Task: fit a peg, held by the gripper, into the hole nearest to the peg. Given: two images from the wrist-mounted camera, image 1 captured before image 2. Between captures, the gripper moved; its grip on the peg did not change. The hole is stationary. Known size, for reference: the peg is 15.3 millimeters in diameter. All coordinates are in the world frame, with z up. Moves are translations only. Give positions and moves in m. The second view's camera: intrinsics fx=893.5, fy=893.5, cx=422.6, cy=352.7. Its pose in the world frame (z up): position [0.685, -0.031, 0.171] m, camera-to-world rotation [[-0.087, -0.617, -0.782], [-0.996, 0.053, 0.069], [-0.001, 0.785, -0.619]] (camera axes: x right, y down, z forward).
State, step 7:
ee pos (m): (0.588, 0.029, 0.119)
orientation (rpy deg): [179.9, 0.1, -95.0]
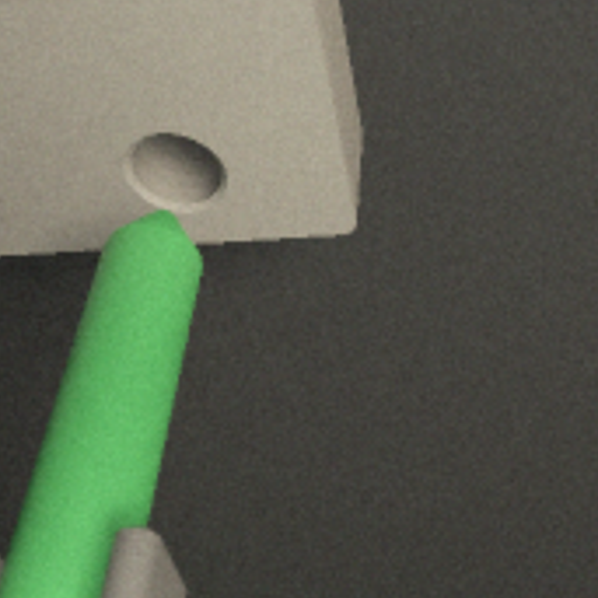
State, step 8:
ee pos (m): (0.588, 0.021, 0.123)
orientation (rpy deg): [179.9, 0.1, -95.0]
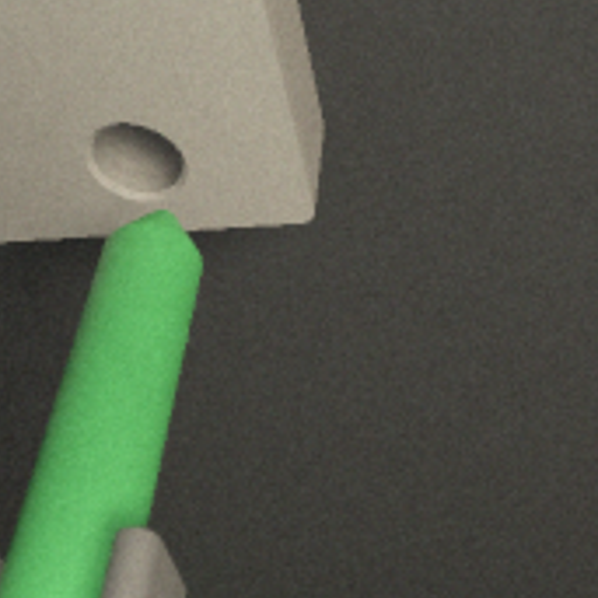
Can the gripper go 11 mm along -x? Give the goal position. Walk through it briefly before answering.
Now at (0.588, 0.021, 0.123)
Move by (-0.011, 0.000, 0.000)
x: 0.588 - 0.011 = 0.577
y: 0.021 + 0.000 = 0.021
z: 0.123 + 0.000 = 0.123
So: (0.577, 0.021, 0.123)
